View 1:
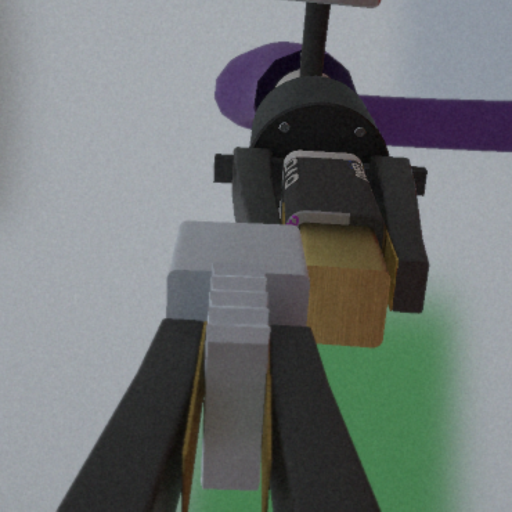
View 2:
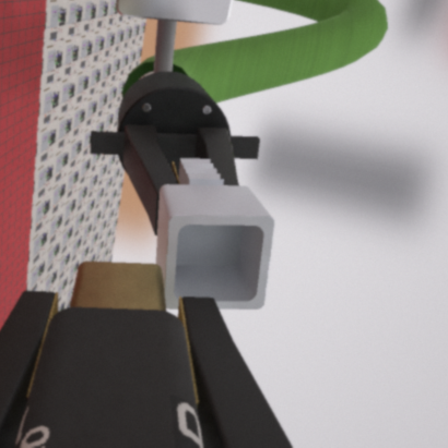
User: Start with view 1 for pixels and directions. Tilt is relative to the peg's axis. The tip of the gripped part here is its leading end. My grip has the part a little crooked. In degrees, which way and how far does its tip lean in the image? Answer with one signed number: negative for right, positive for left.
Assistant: 3°
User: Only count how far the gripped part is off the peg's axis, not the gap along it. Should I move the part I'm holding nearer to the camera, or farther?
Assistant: I should move it farther.
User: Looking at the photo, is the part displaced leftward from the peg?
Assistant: Yes
